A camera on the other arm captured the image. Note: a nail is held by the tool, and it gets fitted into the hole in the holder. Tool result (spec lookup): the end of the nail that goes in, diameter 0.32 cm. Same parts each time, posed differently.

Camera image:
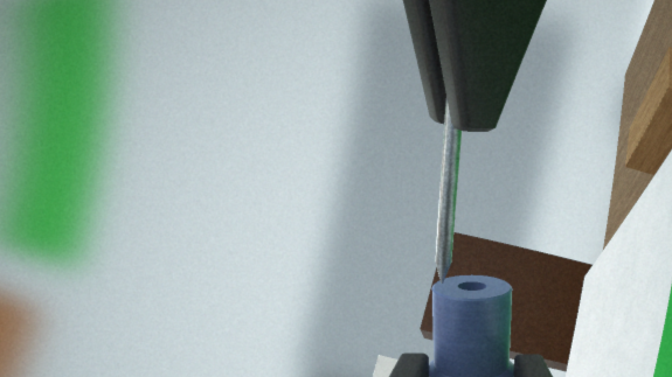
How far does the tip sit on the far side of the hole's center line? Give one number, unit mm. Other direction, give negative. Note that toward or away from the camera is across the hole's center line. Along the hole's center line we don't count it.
-2.5
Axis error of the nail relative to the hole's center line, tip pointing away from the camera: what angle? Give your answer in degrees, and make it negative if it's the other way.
+8
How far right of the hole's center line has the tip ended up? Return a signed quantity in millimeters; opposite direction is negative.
-6.1
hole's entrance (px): [472, 286]

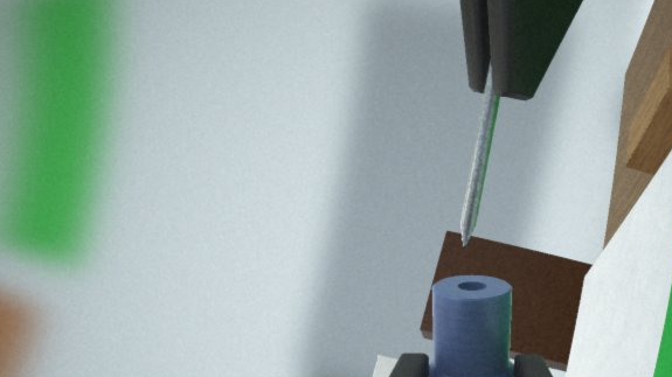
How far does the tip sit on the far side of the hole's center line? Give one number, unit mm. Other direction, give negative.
+2.6
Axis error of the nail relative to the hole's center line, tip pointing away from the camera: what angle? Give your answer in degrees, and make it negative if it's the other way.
+4
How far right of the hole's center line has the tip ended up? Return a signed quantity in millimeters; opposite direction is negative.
-1.7
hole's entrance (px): [472, 286]

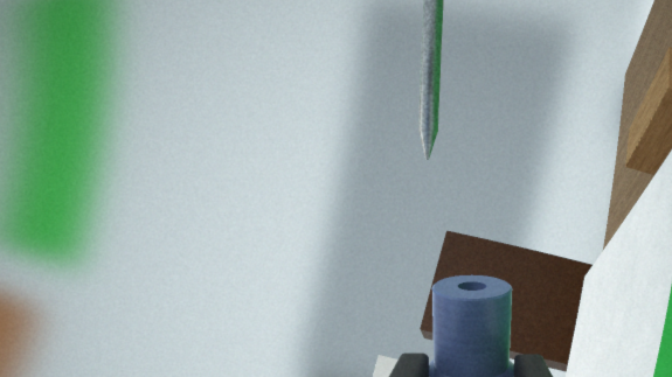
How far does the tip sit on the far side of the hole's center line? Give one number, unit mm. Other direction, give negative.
-15.7
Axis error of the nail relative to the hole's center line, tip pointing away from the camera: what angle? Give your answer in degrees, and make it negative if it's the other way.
-1
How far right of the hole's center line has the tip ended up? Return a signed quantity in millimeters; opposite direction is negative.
-7.9
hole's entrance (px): [472, 286]

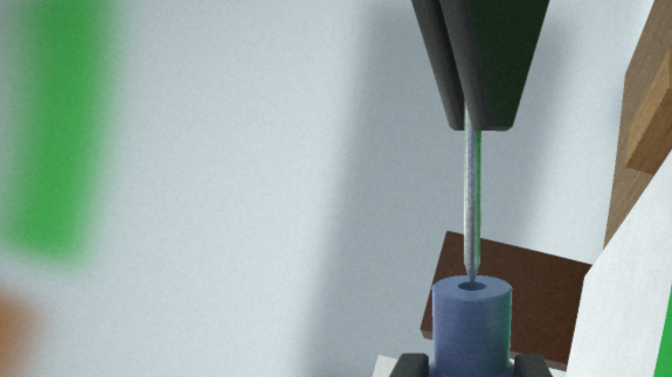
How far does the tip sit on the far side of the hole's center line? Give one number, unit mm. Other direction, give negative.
0.0
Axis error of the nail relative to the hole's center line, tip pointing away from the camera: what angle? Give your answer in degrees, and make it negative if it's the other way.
0
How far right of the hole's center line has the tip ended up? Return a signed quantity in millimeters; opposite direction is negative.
0.0
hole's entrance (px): [472, 286]

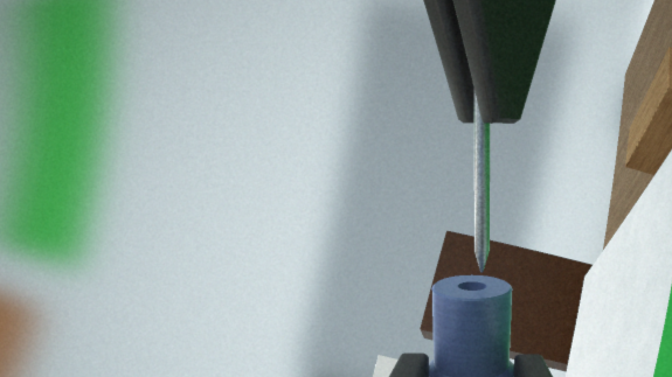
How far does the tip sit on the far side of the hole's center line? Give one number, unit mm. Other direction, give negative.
+4.2
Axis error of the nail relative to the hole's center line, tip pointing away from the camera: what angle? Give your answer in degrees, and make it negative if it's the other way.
-1
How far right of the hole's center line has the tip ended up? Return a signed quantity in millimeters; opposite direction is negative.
+2.0
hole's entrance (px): [472, 286]

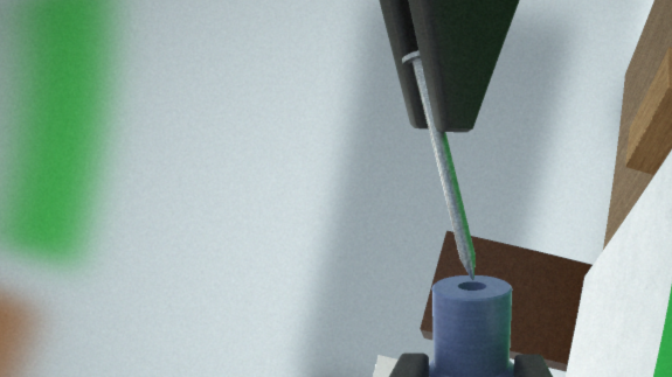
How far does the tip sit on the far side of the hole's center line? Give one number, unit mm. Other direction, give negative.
+0.4
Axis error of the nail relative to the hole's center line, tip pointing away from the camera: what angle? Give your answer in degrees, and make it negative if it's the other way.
-9
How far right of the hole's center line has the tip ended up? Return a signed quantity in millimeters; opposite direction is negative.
+0.2
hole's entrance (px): [472, 286]

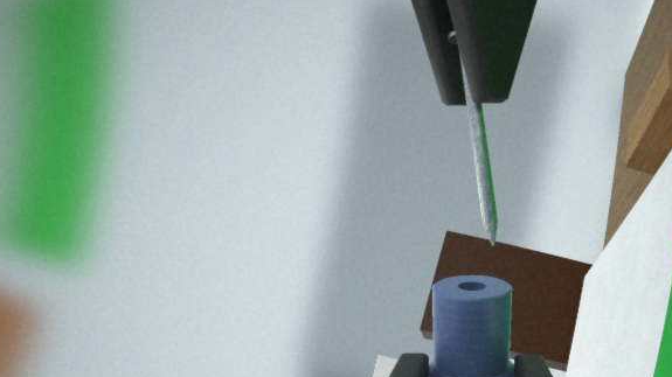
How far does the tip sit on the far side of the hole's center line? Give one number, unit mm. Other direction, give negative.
+4.2
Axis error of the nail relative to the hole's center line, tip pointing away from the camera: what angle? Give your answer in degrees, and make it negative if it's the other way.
-15
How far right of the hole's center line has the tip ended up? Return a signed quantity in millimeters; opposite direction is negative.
+4.2
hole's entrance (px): [472, 286]

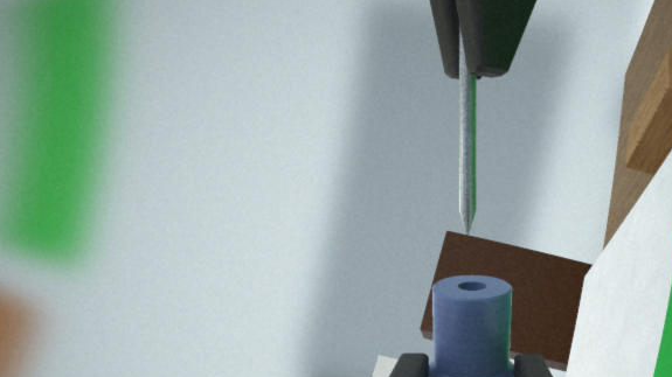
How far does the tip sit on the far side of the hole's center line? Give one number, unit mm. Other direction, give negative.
-0.2
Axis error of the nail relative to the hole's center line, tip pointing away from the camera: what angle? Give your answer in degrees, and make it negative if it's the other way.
0
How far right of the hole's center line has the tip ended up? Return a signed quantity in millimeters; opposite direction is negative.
-0.9
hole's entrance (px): [472, 286]
